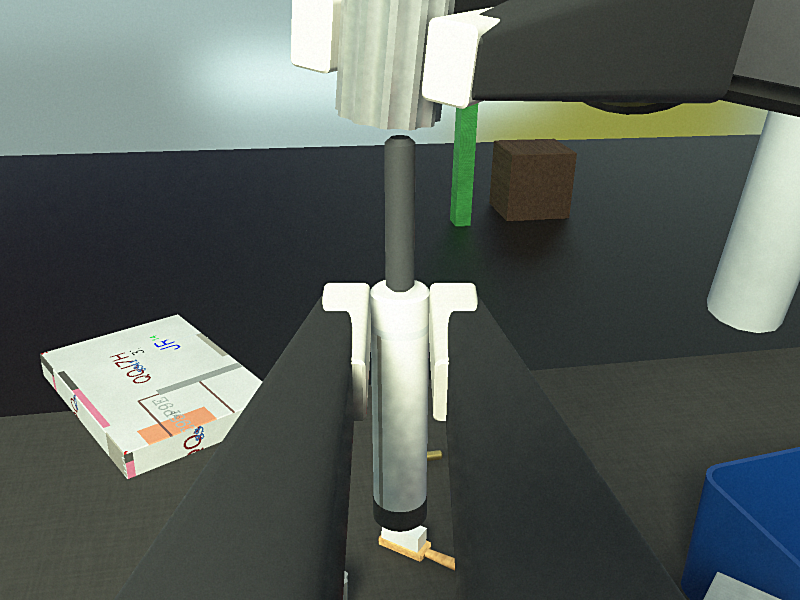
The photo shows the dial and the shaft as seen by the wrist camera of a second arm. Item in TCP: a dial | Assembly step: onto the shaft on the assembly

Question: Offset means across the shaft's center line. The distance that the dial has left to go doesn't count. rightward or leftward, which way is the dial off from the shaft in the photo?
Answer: leftward
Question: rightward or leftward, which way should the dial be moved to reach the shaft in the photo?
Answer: rightward
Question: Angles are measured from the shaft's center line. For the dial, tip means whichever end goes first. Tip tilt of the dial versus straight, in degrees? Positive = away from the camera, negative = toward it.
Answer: +4°
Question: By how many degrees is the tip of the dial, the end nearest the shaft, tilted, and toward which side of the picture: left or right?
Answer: 5° to the left
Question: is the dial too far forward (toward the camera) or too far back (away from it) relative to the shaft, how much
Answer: too far back, 3 mm
